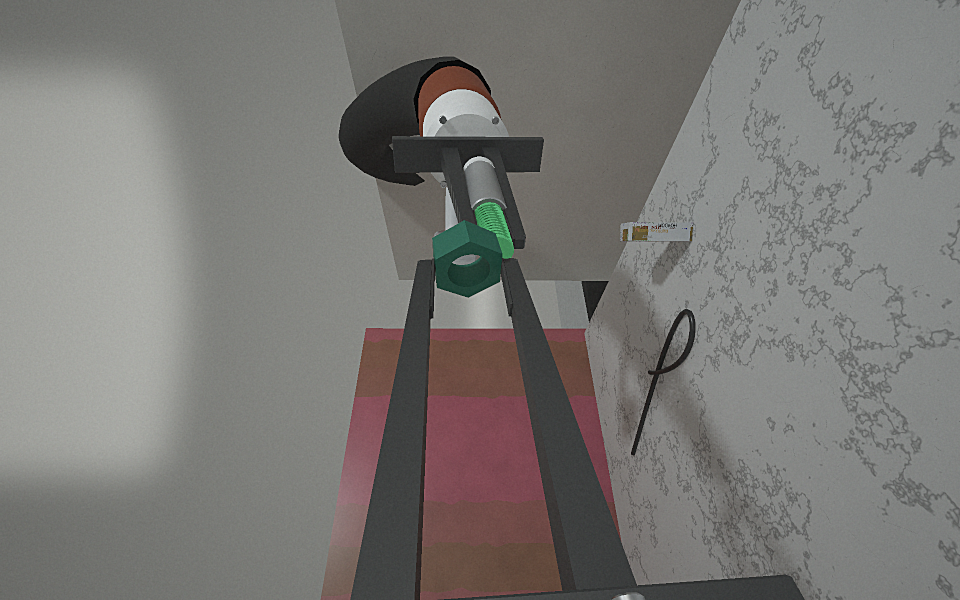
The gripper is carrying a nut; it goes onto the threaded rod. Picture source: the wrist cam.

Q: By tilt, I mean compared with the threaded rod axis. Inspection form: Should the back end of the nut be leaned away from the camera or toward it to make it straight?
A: The back end should be leaned 9° toward the camera.
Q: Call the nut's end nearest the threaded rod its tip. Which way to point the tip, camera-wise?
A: Away from the camera.
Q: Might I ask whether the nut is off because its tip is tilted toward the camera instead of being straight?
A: Yes
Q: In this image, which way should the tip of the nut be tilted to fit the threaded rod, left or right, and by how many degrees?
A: Right, 4 degrees
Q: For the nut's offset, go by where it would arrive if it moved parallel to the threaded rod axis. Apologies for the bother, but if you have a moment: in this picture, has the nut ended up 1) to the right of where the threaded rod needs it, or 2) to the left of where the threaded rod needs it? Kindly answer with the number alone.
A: 2
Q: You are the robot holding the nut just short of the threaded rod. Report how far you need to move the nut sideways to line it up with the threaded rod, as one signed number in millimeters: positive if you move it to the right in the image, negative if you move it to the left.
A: +13.6 mm
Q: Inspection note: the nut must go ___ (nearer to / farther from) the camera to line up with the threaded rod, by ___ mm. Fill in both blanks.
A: Farther from, 8.3 mm
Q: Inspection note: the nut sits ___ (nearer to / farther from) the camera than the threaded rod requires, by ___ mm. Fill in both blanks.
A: Nearer to, 8.3 mm
